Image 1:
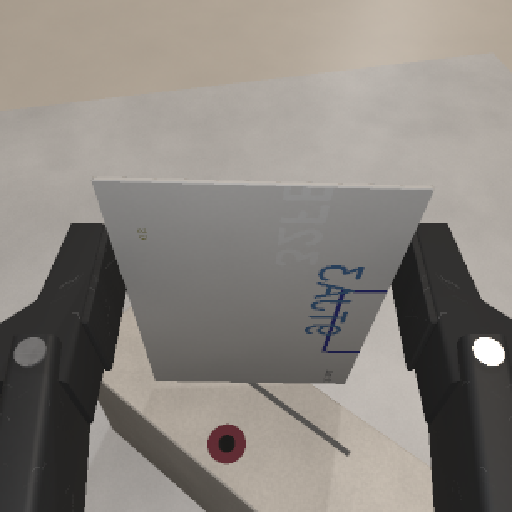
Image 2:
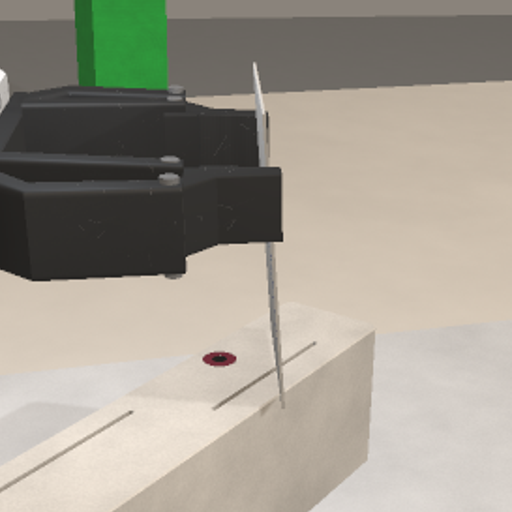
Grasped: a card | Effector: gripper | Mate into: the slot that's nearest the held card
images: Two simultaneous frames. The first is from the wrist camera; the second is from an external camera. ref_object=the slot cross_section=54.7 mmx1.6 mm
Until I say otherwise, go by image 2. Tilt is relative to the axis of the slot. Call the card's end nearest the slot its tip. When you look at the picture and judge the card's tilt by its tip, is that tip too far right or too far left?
The tip is too far right.
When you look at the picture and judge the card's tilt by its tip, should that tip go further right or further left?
The tip should go further left.
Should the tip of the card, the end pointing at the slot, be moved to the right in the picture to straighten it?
No
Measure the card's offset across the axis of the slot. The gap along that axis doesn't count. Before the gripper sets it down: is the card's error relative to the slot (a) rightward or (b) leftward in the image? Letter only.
a
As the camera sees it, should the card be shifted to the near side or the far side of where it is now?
the near side
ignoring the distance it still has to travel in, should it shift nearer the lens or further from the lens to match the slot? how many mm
nearer the lens, 4.5 mm
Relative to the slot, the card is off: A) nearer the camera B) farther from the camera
B
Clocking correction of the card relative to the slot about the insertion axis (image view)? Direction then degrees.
CW 37 deg
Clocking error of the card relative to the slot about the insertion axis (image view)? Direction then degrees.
CCW 37 deg
